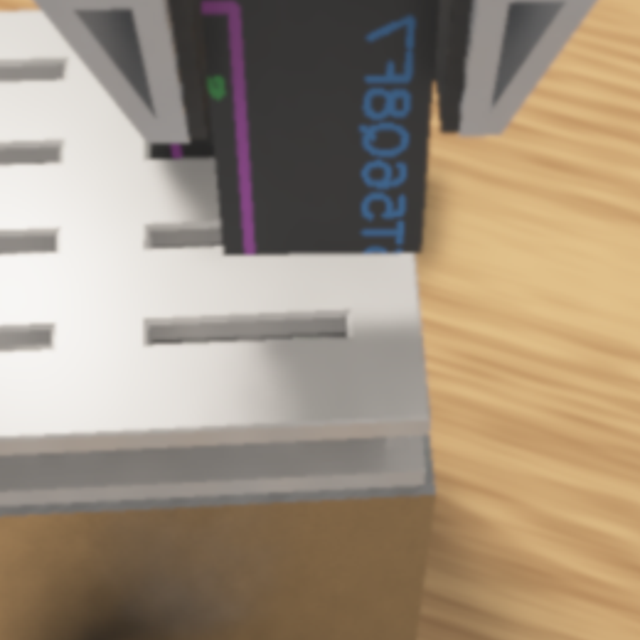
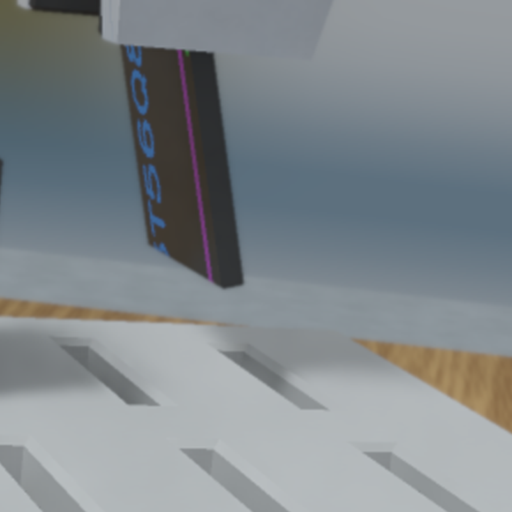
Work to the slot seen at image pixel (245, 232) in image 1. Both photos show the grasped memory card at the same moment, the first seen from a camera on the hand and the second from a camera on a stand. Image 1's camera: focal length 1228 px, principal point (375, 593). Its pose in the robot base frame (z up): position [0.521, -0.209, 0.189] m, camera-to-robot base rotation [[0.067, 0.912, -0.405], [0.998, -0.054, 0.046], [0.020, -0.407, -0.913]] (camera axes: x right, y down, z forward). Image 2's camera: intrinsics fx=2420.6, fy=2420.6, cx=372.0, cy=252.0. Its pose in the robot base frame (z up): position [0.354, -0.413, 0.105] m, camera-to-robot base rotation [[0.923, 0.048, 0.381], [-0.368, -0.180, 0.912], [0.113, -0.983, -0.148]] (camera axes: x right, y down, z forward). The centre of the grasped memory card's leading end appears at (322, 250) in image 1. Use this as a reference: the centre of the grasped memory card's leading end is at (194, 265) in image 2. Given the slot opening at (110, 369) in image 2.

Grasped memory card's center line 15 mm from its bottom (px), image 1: (321, 138)
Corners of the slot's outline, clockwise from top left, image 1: (148, 227), (340, 219), (341, 238), (148, 246)
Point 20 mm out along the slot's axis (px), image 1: (231, 115)
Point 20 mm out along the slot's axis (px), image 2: (133, 140)
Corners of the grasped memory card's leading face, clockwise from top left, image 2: (148, 246), (169, 242), (244, 285), (221, 290)
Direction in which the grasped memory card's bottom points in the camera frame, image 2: [0.12, 0.97, 0.21]
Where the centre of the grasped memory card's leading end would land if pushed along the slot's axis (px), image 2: (185, 348)
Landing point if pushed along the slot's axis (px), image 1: (323, 291)
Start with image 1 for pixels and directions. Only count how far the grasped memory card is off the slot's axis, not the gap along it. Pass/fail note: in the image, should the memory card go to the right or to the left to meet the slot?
To the left
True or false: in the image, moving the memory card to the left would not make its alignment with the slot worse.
True
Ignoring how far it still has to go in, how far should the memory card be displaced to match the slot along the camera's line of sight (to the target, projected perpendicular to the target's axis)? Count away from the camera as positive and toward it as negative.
+10 mm
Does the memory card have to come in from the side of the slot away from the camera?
No
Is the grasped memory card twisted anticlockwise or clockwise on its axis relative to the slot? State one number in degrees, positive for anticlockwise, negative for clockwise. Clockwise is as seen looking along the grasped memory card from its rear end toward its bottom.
-1
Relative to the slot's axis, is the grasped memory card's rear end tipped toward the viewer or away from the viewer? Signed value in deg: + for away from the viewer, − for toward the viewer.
14
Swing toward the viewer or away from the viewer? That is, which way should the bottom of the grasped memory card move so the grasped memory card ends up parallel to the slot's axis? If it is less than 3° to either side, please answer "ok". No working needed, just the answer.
Away
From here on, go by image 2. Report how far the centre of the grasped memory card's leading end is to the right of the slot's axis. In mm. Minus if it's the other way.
6
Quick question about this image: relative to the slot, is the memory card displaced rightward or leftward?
It's displaced rightward.
